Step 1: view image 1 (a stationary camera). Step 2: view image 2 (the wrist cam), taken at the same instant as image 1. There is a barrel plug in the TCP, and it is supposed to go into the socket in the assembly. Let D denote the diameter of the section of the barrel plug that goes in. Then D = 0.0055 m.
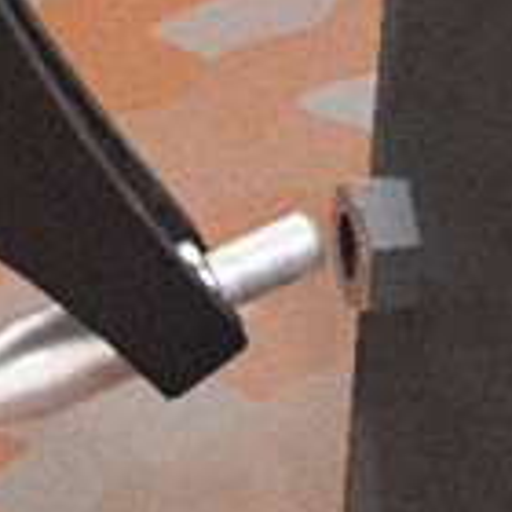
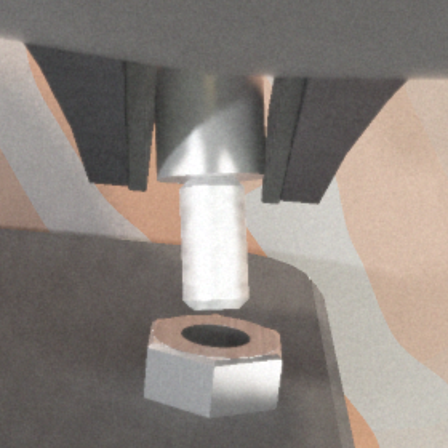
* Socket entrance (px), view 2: [215, 336]
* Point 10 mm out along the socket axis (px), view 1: [239, 257]
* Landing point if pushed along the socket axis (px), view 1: [349, 233]
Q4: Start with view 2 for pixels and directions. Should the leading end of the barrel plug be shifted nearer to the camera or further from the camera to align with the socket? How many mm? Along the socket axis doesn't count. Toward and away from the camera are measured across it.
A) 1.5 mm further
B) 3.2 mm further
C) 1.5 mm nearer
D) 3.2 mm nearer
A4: A
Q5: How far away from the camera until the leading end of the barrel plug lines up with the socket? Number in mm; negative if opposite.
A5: 1.5
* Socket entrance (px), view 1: [347, 246]
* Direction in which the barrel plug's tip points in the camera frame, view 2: [0.04, 1.00, 0.01]
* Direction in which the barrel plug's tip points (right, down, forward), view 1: [0.90, -0.42, 0.12]
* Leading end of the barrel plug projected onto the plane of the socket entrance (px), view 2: [213, 341]
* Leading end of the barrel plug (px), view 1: [318, 236]
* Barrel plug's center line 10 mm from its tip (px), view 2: [212, 190]
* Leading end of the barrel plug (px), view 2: [216, 309]
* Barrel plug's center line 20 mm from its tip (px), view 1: [115, 329]
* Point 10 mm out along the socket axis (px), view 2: [226, 223]
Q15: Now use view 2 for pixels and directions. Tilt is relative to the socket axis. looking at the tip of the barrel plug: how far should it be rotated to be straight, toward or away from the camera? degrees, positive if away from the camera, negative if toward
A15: +18°
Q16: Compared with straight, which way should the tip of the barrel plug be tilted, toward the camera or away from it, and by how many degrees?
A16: Away from the camera, 18°
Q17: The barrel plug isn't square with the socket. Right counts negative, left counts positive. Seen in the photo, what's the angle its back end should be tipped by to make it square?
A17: -8°
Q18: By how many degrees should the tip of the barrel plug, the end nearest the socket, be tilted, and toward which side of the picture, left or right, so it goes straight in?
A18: 8° to the left
